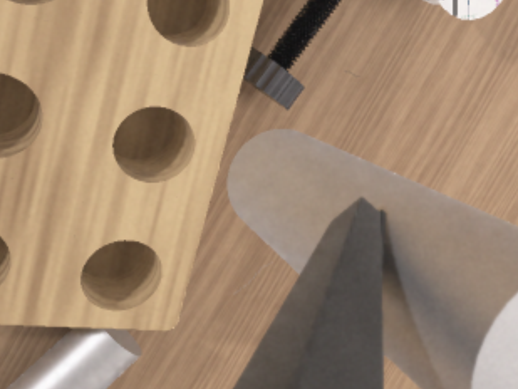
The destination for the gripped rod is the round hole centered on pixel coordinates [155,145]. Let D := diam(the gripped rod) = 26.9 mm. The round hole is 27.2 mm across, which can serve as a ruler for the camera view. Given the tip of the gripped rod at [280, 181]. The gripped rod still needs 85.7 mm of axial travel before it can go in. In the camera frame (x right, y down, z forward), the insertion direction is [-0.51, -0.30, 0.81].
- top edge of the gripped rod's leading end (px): [275, 129]
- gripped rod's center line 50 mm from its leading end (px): [359, 233]
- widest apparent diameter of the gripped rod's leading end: 107 px
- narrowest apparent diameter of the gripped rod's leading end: 100 px
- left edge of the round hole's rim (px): [113, 151]
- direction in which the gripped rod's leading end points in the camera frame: [-0.47, -0.20, 0.86]
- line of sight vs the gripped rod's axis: 21.2°
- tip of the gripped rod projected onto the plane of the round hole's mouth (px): [192, 106]
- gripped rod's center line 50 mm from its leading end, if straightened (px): [371, 258]
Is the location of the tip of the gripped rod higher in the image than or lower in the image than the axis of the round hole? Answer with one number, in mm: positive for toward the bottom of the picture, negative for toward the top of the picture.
-11.7
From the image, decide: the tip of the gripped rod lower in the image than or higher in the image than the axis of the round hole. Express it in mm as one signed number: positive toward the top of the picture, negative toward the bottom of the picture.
11.7
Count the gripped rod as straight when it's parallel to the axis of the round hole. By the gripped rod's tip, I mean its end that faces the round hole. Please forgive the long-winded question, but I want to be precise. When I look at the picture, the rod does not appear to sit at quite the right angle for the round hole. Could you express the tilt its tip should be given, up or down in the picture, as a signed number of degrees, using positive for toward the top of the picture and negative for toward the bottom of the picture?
+6.6°
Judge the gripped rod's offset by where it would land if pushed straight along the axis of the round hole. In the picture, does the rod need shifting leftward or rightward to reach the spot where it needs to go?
It needs shifting leftward.
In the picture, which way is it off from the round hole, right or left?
right
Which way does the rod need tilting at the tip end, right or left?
Left
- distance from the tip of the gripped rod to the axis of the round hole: 18.3 mm
